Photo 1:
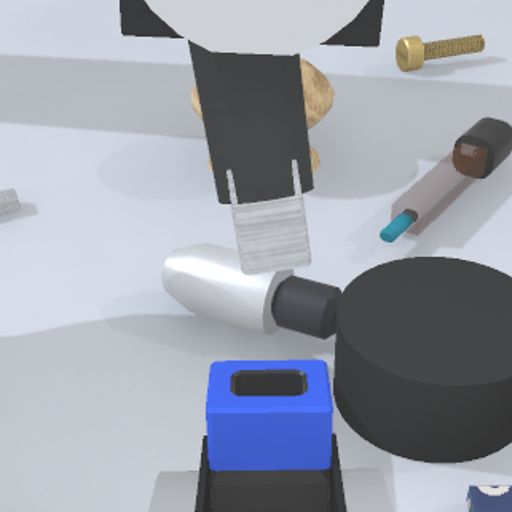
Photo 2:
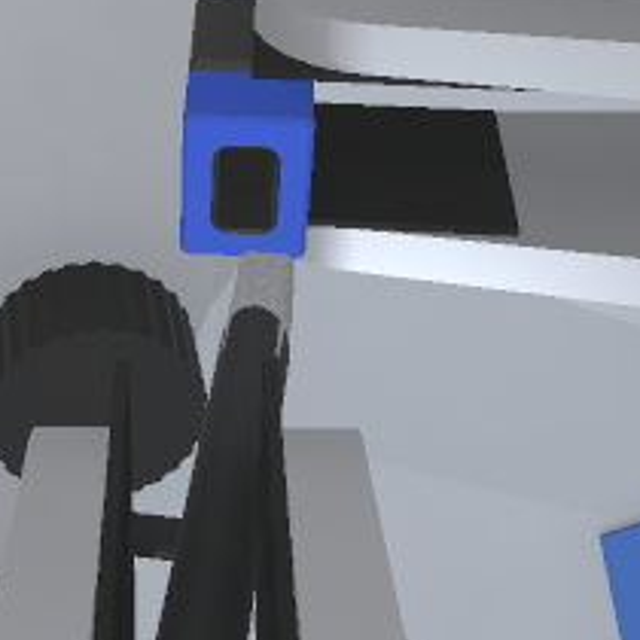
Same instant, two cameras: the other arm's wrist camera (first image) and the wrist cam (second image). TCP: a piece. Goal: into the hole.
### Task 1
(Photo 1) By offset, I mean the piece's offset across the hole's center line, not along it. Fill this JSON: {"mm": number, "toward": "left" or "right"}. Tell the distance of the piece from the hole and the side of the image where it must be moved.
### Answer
{"mm": 0.9, "toward": "left"}
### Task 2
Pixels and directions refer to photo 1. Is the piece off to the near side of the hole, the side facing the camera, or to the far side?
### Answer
near
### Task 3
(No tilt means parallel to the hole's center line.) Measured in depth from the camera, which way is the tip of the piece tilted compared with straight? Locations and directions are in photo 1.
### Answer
Toward the camera
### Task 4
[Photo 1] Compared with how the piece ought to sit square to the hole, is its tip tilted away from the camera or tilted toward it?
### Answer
Toward it
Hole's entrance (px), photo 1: (268, 382)
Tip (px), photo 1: (276, 265)
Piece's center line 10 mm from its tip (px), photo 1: (260, 157)
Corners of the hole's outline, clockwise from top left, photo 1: (234, 371), (303, 370), (305, 394), (232, 395)
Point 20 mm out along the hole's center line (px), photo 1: (266, 197)
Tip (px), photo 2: (267, 286)
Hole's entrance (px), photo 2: (245, 190)
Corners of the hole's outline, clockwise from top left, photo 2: (216, 148), (278, 150), (272, 232), (213, 229)
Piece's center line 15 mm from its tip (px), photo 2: (237, 445)
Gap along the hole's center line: 14.0 mm
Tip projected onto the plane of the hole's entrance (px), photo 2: (268, 182)
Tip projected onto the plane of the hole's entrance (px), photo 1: (277, 391)
